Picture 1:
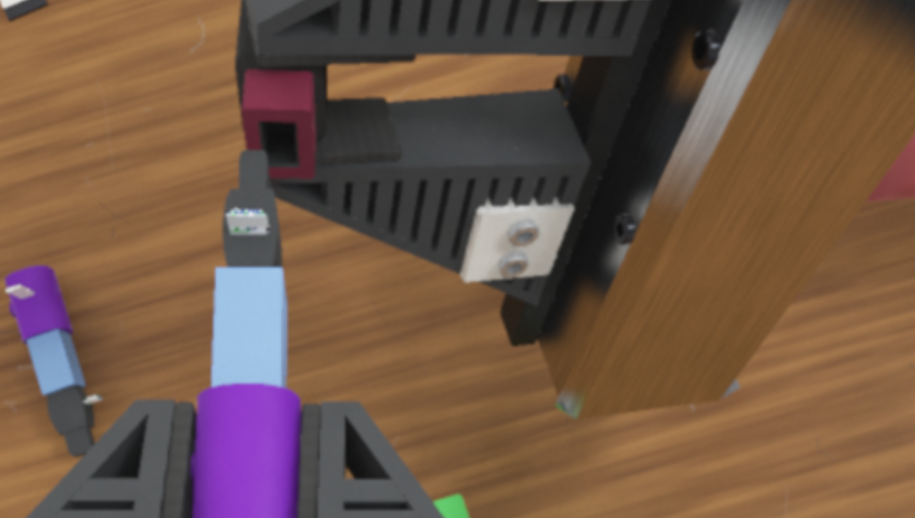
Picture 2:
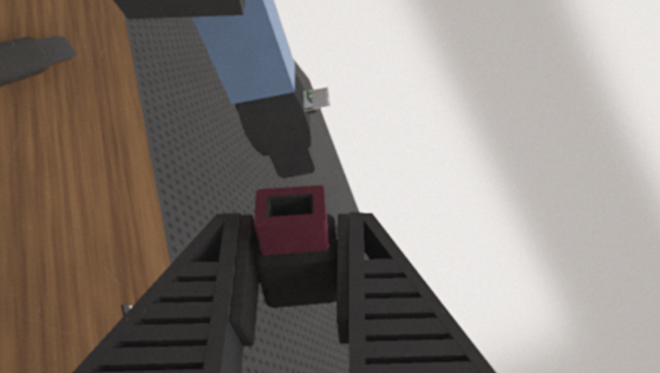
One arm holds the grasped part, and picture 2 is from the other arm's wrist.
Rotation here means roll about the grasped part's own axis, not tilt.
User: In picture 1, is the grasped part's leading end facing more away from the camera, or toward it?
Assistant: Away
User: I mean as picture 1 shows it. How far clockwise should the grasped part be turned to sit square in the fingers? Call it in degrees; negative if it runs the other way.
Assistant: 0
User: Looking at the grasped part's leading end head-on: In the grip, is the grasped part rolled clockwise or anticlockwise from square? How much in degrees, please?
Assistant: 0°
